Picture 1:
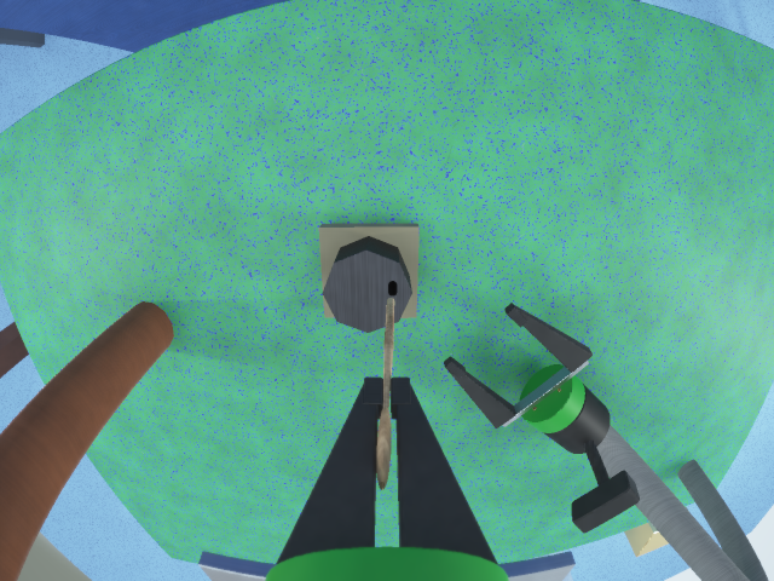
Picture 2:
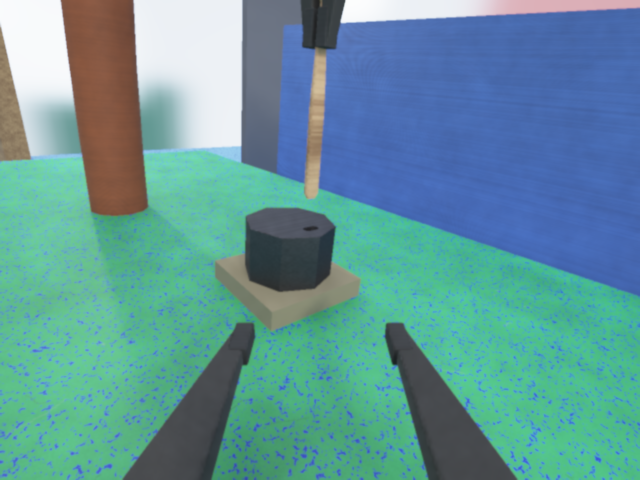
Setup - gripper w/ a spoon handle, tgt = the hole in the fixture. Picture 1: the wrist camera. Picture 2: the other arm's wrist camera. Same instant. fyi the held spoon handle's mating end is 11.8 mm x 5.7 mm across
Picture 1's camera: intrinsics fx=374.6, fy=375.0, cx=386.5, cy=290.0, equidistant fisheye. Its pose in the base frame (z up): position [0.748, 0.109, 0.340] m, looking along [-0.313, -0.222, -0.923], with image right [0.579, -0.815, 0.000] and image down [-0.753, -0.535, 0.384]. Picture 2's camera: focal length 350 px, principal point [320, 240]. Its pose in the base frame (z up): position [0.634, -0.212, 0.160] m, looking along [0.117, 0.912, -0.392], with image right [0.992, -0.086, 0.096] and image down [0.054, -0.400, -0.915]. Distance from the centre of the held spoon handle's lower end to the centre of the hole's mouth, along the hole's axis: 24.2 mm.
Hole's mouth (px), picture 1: [392, 288]
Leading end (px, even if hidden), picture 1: [390, 302]
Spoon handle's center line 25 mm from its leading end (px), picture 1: [390, 317]
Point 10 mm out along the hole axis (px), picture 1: [392, 293]
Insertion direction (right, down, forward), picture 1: [0.00, -0.38, 0.92]
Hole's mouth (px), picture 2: [310, 228]
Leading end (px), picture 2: [310, 198]
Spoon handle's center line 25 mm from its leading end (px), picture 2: [312, 164]
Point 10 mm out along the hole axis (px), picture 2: [311, 216]
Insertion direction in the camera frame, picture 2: [-0.10, 0.91, 0.39]
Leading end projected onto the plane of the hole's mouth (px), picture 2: [307, 228]
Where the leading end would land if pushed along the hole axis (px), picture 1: [390, 290]
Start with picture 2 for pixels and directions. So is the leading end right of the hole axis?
No
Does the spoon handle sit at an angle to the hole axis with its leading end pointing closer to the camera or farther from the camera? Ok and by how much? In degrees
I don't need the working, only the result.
1° closer
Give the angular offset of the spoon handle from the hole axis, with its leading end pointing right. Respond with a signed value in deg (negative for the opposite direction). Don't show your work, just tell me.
1
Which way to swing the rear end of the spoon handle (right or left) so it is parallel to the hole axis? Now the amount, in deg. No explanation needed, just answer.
1° right
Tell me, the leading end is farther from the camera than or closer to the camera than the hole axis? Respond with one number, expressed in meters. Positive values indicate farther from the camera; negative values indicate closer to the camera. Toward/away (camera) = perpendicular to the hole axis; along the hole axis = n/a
0.0004
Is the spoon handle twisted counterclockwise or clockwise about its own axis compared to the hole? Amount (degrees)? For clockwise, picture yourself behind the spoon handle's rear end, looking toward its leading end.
1° clockwise
